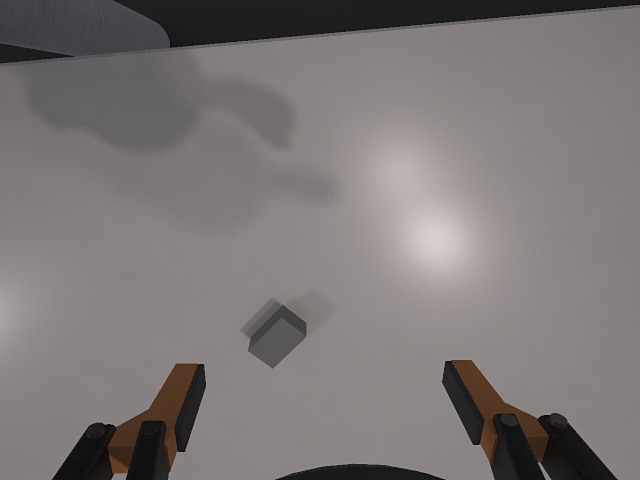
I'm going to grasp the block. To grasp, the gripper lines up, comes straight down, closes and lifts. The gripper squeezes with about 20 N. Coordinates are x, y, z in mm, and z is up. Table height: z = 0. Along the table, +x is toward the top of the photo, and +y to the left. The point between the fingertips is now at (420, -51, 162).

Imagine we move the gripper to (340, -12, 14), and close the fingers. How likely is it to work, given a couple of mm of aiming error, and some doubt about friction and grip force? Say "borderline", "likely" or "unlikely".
likely

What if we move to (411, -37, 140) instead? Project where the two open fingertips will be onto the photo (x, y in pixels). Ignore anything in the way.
(183, 359) and (390, 357)

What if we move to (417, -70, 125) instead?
(266, 327) and (456, 325)
